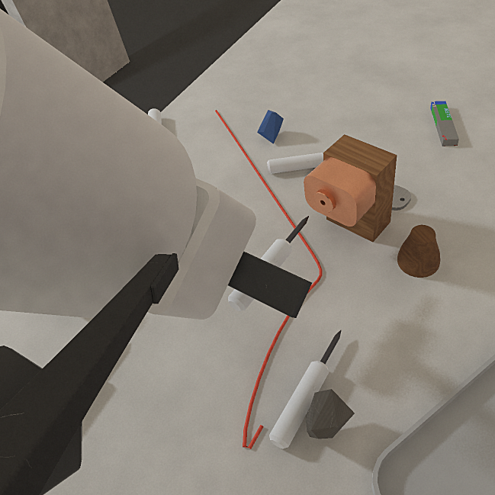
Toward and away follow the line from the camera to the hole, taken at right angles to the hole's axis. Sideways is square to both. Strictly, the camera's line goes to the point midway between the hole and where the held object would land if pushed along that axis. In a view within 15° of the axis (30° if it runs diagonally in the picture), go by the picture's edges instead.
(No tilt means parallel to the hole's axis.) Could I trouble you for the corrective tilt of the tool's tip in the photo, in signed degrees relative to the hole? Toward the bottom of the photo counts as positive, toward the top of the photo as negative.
+5°

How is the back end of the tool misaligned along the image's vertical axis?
Tilted down

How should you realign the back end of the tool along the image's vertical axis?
Tilt it up
